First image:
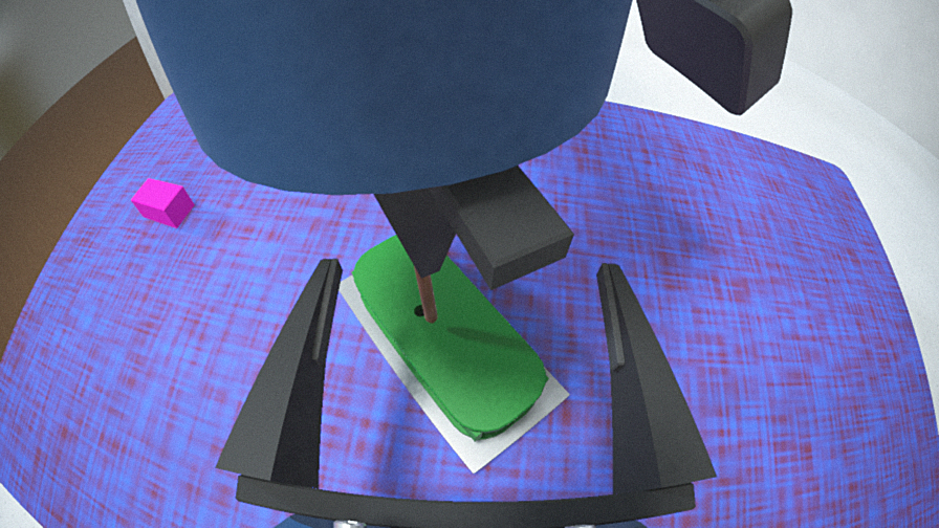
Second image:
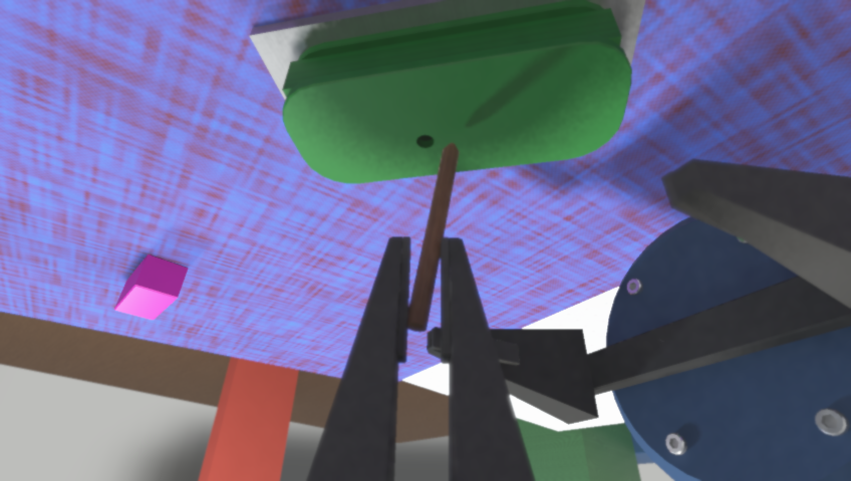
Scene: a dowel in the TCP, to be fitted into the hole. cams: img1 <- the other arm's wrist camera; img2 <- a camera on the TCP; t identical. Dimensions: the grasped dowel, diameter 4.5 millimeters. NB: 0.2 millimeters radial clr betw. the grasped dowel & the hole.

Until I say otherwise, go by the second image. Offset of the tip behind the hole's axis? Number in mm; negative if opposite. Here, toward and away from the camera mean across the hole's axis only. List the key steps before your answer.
The second image: tip at [452, 145], hole at [425, 141]
The first image: tip at [432, 321], hole at [420, 310]
Let g be the gap along the axis, d the offset away from the second image's camera, and s the offset to the right in the second image
s ≈ 7.3 mm
In the second image it looks 0.8 mm out along the axis: 0.7 g + 0.72 d - 0.03 s = 0.8
In the first image it looks 3.5 mm across the axis (right is positive): -0.96 d + 0.29 s = 3.5
Solving: g = 2.9 mm, d = -1.4 mm
So: -1.4
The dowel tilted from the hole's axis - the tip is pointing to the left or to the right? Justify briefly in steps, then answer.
Tip at [452, 145]
50 mm back along its center line: [418, 314]
If it were straight, that would be at [456, 318]
The difference has a component of 37.9 px to the left
At about 4.84 px/mm, that's 37.9 / 4.84 = 7.8 mm
Its tail end leans asin(7.8 / 50) = 9° that way, so its tip points to the right
So: Right
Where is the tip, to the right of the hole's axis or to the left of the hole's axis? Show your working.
Tip at [452, 145], hole at [425, 141]
Gap along the axis ≈ 3.0 mm
Pushed straight in, it lands at [451, 137]
Its miss has a component of 26.7 px to the right
Scale that way ≈ 3.65 px/mm
Offset = 26.7 / 3.65 = 7.3 mm
So: Right
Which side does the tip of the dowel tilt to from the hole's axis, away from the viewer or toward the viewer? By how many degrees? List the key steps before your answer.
If it were straight, the dowel would be seen about 45° from end-on
It's seen about 44° from end-on
Its tail end leans 45 - 44 = 1° toward the viewer, so its tip points away from the viewer
So: 1° away
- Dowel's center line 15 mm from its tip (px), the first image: [427, 295]
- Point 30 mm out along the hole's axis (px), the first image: [412, 265]
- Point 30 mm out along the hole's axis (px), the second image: [423, 231]
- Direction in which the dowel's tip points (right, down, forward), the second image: [0.17, -0.82, 0.55]
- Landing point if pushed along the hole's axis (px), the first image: [432, 324]
